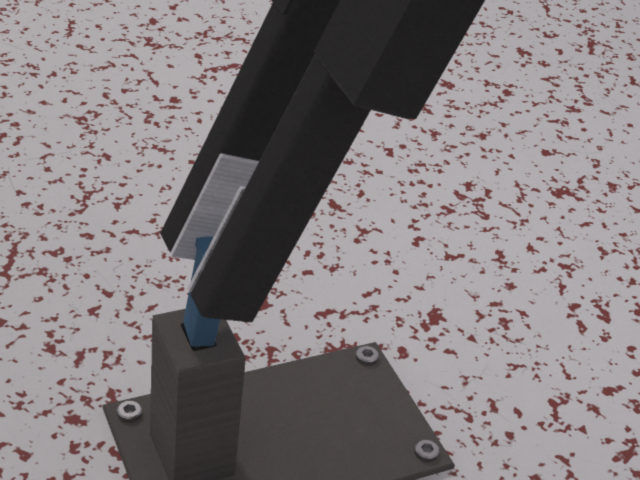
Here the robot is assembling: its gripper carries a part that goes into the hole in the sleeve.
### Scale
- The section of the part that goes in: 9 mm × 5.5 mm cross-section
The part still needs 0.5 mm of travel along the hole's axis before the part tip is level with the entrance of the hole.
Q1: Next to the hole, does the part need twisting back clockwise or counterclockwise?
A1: counterclockwise
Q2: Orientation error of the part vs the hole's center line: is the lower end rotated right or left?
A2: Left
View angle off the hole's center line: 46.2°
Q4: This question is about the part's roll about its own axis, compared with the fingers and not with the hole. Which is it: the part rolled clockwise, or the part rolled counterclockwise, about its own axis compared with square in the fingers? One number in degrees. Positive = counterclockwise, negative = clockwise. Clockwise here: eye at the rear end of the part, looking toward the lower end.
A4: -6.5
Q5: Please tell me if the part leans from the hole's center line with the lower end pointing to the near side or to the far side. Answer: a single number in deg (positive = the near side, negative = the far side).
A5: 2.6
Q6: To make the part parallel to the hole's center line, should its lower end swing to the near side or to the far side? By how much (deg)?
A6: Far side, 2.6°
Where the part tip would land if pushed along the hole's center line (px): x=198, y=335
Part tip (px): x=198, y=333
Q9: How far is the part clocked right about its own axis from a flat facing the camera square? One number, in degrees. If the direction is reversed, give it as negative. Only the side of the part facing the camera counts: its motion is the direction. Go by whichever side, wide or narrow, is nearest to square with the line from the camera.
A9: 20.0
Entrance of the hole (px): x=198, y=334
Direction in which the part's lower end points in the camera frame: [-0.21, 0.79, 0.57]
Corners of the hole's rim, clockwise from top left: x=179, y=323, x=204, y=318, x=217, y=346, x=192, y=351
